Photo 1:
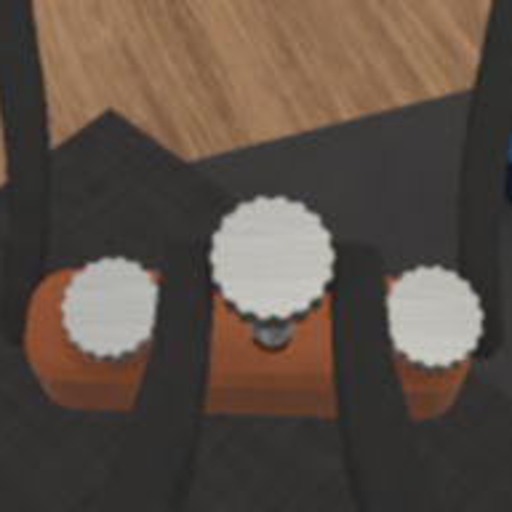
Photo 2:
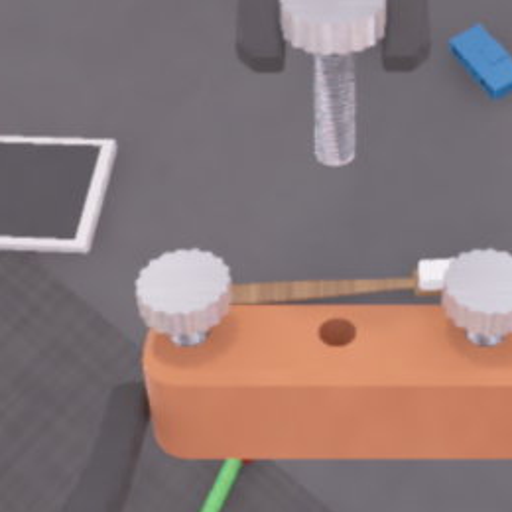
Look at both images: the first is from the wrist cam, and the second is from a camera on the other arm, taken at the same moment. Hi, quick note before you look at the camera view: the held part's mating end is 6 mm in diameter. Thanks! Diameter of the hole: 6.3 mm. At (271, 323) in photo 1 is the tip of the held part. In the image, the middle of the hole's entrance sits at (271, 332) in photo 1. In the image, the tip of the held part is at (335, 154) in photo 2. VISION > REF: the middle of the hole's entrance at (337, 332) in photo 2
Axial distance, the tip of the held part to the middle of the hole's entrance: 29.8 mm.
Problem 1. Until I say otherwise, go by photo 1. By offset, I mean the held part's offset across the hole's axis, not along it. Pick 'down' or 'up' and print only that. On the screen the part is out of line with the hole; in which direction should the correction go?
up
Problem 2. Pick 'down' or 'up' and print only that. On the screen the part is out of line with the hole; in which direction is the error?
down
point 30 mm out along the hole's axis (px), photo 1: (272, 268)
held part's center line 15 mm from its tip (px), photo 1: (271, 286)
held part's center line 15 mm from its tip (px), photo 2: (334, 69)
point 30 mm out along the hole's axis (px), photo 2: (334, 183)
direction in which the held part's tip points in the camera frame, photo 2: [0.00, 0.84, 0.53]
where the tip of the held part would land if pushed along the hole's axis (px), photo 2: (337, 299)
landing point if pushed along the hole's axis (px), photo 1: (270, 382)
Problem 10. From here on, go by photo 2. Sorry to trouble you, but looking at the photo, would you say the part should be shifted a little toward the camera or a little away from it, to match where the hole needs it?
toward
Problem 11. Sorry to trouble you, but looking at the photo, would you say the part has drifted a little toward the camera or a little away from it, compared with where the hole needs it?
away
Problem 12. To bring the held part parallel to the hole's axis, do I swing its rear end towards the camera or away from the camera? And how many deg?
0°
